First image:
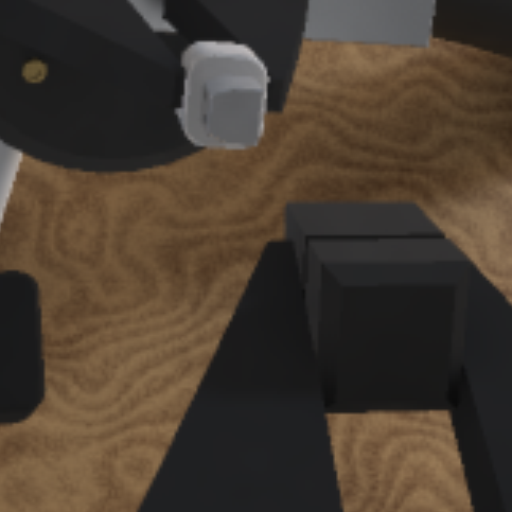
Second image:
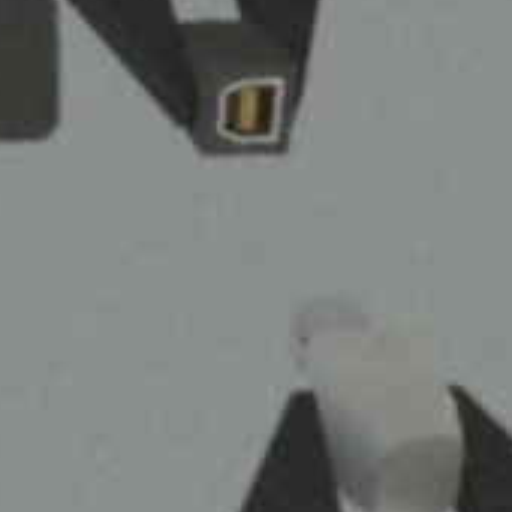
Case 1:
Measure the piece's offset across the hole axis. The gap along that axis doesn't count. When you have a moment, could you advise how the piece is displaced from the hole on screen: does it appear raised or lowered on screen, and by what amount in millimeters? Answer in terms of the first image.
Raised, 6.8 mm
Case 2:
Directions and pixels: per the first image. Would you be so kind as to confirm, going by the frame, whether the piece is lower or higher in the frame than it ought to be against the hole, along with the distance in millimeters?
Higher, 6.8 mm
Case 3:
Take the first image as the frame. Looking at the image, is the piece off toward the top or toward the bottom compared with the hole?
It's off toward the top of the image.
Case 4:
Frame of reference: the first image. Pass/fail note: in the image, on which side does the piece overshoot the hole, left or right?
Left
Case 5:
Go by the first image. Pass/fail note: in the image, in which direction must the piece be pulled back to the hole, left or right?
Right
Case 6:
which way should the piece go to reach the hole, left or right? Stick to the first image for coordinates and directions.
right
